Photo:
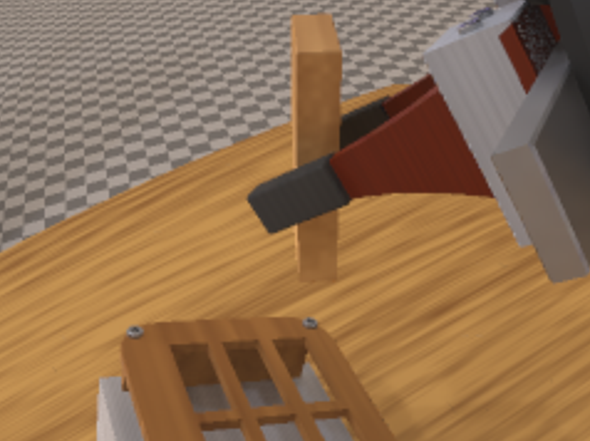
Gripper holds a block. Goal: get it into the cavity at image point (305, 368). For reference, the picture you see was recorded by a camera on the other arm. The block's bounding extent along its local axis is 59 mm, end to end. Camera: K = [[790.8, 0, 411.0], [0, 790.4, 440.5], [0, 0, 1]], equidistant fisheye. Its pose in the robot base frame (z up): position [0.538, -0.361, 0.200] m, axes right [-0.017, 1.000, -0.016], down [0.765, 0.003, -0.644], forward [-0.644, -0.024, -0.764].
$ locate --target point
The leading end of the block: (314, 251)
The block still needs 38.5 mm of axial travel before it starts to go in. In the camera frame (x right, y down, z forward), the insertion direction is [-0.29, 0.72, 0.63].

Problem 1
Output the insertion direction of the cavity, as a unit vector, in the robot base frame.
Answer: [0.15, -0.30, -0.94]
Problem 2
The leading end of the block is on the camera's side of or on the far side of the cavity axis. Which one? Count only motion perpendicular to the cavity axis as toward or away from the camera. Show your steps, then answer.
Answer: Leading end at (314, 251), cavity at (305, 368)
Gap along the axis ≈ 38.5 mm
Pushed straight in, it lands at (283, 368)
Its miss has a component of 5.7 px towards the camera
Scale that way ≈ 2.09 px/mm
Offset = 5.7 / 2.09 = 2.7 mm
Final answer: Camera's side
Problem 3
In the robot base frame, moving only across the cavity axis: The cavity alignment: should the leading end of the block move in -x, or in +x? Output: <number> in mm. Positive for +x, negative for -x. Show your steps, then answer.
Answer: Move right ≈ 6.0 mm, along [0.06, 0.95, -0.30]
Move away from the camera ≈ 2.7 mm, along [-0.99, 0.01, -0.17]
x: 6.0 × 0.06 + 2.7 × -0.99 = -2.3 mm
Final answer: -2.3
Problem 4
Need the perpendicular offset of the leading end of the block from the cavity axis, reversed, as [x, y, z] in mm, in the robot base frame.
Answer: [-2.3, 5.8, -2.3]
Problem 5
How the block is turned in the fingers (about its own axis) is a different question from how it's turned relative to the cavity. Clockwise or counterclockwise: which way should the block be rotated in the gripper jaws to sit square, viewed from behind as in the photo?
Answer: Clockwise
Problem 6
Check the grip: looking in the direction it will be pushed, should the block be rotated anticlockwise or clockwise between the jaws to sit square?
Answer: It should be rotated clockwise between the jaws.
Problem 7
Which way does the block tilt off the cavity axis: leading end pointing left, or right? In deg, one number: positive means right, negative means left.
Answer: 13
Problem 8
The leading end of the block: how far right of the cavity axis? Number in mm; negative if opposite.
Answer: -6.0
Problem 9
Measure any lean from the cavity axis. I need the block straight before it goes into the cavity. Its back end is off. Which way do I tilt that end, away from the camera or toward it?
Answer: Away from the camera.
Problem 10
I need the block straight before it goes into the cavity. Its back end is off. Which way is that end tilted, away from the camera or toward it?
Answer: Toward the camera.
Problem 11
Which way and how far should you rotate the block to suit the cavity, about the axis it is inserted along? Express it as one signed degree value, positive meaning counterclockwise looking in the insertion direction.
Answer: +16°
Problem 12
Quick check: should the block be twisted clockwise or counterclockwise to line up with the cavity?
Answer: counterclockwise
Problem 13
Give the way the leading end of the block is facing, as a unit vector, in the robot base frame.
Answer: [0.03, -0.09, -1.00]
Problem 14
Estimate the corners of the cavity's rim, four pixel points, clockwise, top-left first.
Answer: (271, 339), (306, 337), (342, 399), (304, 402)
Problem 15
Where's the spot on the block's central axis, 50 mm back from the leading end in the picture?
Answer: (314, 68)
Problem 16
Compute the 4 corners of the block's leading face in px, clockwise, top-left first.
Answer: (293, 224), (327, 223), (337, 281), (299, 283)
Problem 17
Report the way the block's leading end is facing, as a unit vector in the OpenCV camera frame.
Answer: [-0.07, 0.67, 0.74]
